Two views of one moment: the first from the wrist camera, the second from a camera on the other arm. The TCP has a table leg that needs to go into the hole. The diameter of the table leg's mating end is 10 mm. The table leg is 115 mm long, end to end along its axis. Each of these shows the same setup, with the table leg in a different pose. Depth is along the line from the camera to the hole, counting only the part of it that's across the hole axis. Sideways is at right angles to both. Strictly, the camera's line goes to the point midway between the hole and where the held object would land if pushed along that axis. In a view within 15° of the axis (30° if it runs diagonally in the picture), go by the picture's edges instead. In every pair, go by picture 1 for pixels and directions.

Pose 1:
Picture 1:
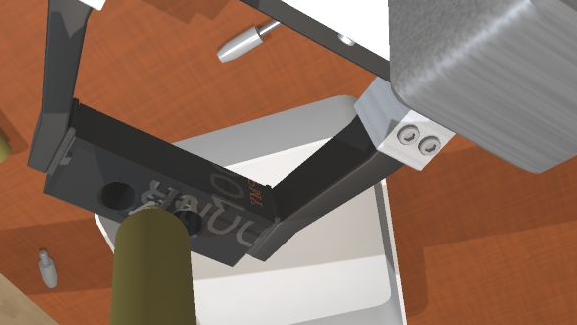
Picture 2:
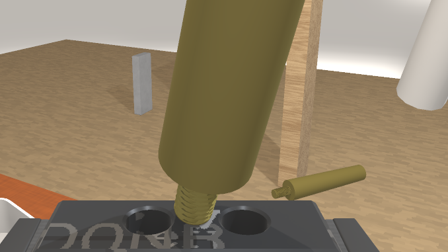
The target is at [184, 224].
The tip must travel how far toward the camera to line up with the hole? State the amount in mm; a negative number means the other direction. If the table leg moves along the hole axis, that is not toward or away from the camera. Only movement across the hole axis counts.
-4.2
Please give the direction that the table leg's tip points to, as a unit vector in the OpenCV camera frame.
[0.01, -0.40, 0.91]

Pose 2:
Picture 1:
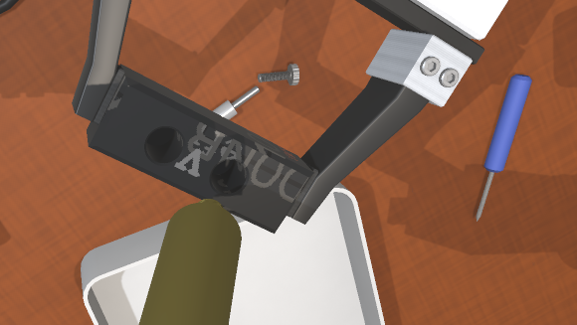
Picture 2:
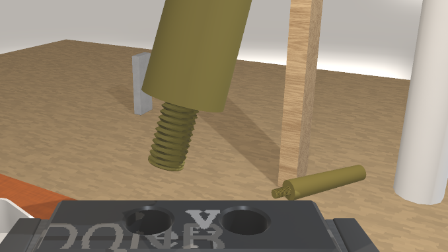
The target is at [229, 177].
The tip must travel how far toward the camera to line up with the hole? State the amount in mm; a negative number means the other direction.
2.3
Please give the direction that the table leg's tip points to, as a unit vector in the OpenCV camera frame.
[0.17, -0.42, 0.89]

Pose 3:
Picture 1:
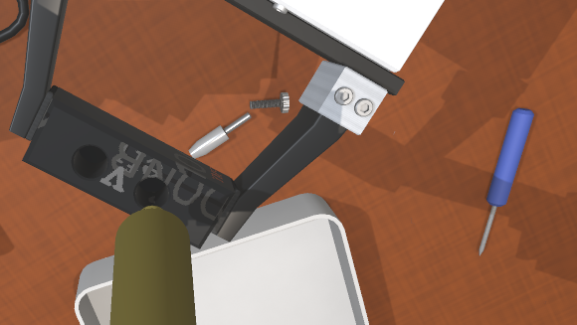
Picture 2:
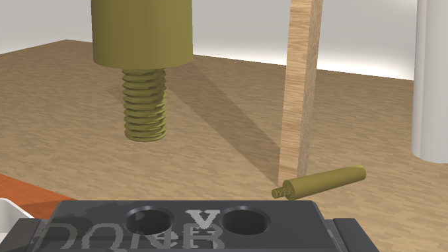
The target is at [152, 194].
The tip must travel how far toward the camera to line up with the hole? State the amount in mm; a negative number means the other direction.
0.0
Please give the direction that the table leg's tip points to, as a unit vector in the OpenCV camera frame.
[0.01, -0.40, 0.91]

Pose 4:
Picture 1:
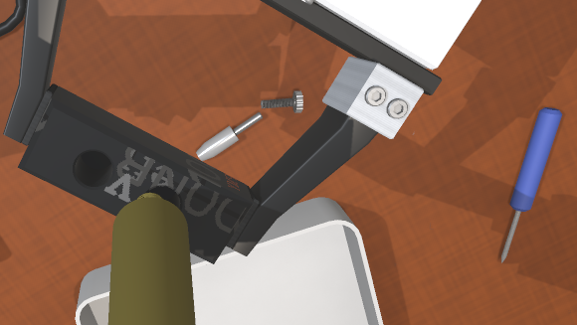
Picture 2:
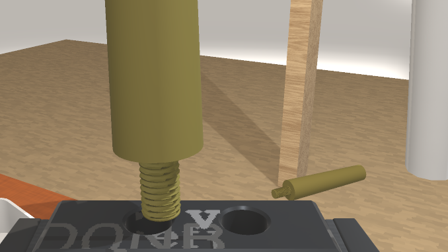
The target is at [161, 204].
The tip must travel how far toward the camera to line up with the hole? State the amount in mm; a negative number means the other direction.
0.3
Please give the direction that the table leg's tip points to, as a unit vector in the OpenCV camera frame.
[0.00, -0.44, 0.90]

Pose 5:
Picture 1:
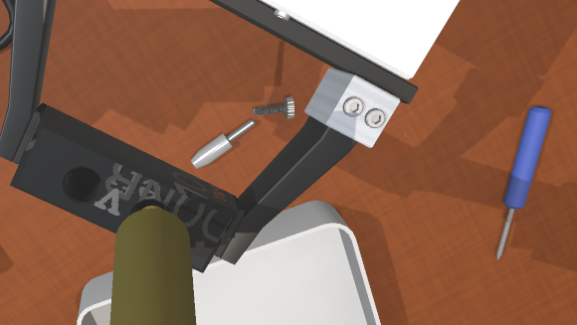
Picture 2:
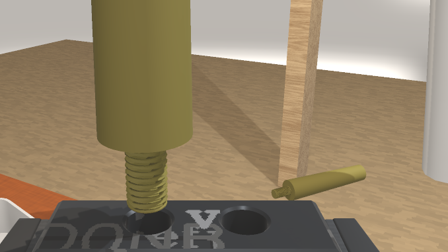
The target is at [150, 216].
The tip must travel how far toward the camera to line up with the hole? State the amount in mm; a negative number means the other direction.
-1.4
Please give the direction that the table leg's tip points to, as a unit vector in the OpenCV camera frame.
[0.01, -0.40, 0.91]

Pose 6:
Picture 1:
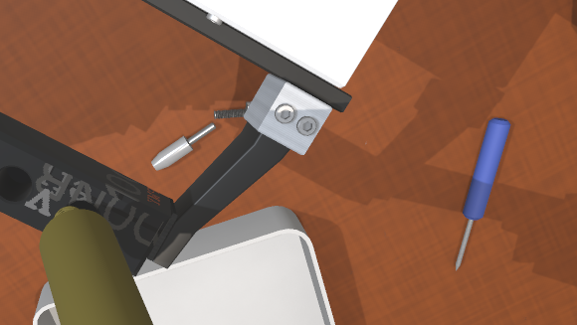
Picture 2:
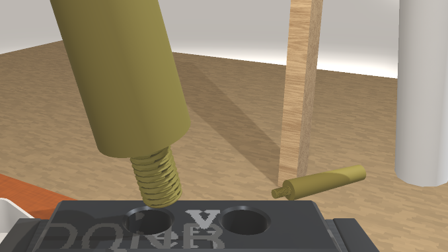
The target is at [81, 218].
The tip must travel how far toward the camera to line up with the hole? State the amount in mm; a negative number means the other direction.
-1.3
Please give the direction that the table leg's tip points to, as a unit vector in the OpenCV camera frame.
[-0.24, -0.40, 0.88]
